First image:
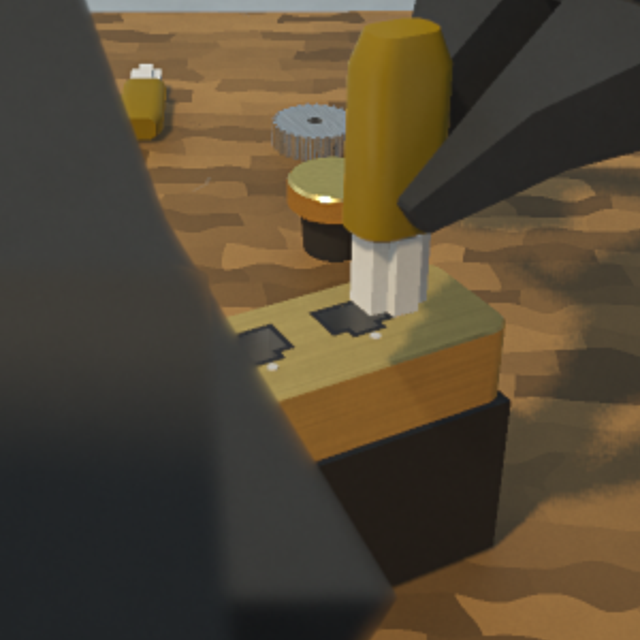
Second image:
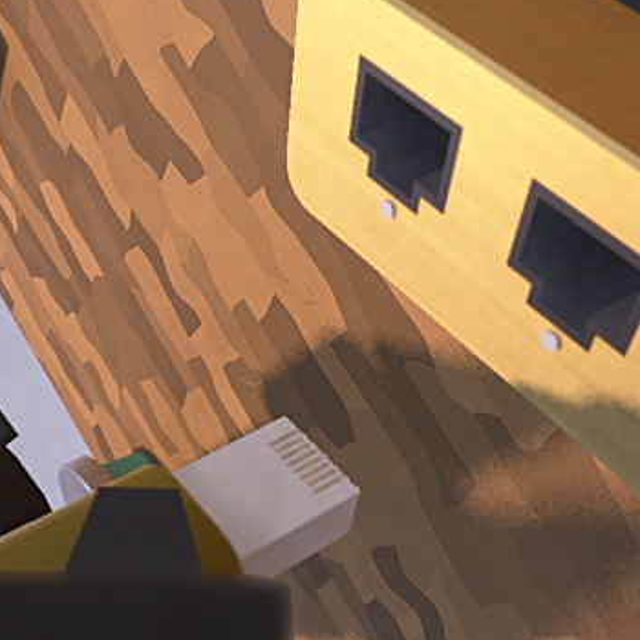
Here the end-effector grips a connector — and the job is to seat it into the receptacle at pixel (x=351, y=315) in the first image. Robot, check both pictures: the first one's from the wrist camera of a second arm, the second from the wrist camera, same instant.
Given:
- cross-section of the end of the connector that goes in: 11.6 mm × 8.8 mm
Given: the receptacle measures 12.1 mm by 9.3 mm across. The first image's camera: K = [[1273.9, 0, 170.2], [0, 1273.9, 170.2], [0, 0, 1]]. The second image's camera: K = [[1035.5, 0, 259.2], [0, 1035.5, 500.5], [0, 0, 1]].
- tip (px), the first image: [388, 301]
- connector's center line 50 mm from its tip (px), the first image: [401, 29]
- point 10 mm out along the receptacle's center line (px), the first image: [353, 272]
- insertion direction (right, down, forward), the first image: [0.02, 0.89, 0.45]
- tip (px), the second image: [318, 473]
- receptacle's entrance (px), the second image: [578, 267]
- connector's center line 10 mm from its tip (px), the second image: [238, 517]
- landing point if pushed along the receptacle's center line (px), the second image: [457, 394]
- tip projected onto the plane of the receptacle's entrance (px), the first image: [382, 389]
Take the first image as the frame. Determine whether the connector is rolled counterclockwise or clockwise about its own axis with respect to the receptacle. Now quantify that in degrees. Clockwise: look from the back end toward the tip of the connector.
clockwise, 0.5°
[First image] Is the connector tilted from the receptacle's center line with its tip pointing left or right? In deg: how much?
right, 0.8°
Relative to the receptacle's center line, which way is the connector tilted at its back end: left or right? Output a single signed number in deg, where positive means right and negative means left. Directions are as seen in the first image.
-0.8
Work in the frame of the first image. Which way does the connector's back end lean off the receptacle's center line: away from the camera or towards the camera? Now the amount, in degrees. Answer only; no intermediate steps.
away, 2.6°
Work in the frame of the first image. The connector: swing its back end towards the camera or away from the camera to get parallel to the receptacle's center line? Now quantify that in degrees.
towards, 2.6°
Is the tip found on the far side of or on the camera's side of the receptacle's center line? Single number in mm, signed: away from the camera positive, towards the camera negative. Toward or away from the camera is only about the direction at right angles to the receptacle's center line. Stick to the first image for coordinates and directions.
-24.0
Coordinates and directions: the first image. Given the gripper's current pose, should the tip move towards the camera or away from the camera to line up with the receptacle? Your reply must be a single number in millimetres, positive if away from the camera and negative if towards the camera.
24.0
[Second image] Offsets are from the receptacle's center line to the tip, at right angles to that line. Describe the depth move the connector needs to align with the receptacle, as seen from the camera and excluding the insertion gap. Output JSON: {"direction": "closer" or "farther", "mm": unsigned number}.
{"direction": "closer", "mm": 24.4}
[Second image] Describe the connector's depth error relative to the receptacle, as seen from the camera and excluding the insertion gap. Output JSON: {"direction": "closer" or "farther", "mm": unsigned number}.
{"direction": "farther", "mm": 24.4}
